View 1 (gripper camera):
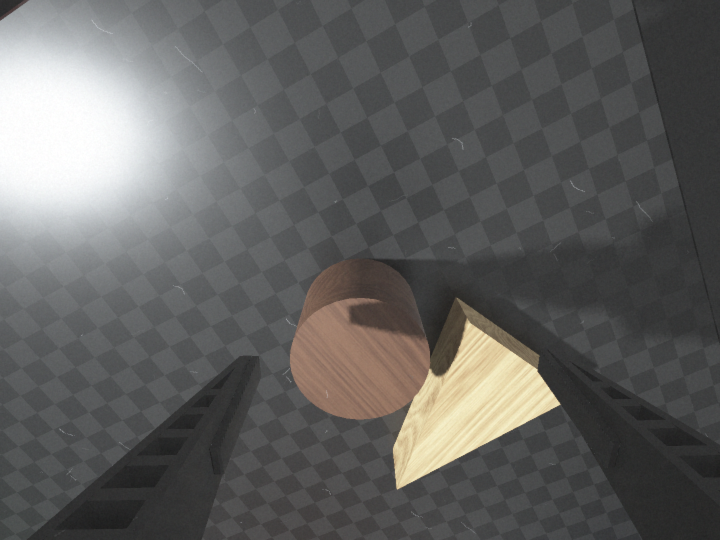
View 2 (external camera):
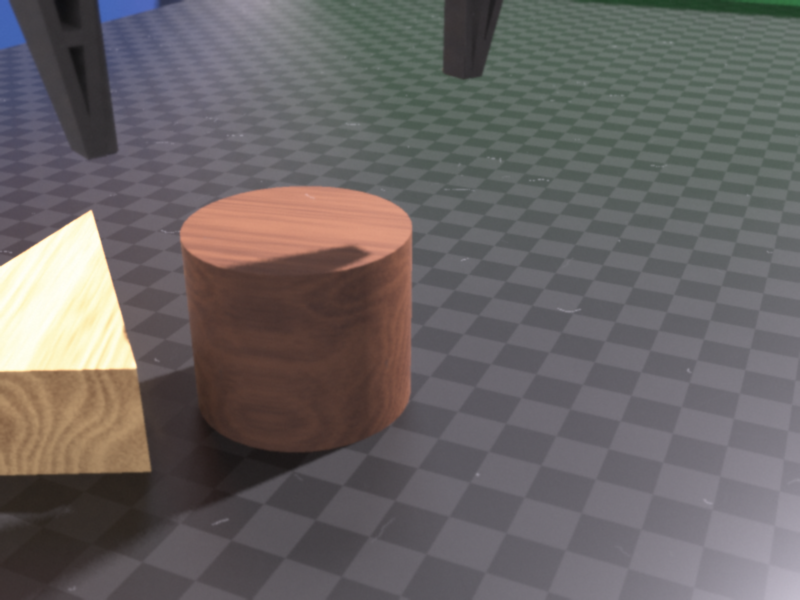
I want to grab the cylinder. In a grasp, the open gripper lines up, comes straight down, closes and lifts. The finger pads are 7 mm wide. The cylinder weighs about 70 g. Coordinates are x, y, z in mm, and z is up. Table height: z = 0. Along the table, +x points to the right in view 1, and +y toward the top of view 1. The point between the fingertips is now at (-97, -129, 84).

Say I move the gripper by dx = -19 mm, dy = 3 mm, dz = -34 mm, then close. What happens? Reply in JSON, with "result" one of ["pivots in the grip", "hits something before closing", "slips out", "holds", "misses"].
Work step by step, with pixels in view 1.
Open fingertips: (228, 307) and (451, 303)
Their height above the table: 50 mm
Way in: clear.
Between the pads: nothing. They close 3 mm short of it.
Answer: {"result": "misses"}

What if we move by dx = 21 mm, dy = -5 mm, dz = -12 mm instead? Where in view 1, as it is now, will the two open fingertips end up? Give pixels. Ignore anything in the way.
(332, 358) and (583, 353)

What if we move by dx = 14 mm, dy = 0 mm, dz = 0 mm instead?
(307, 366) and (585, 360)

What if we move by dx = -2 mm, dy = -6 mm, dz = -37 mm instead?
(277, 327) and (491, 322)

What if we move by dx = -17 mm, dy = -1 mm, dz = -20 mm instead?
(224, 334) and (464, 329)
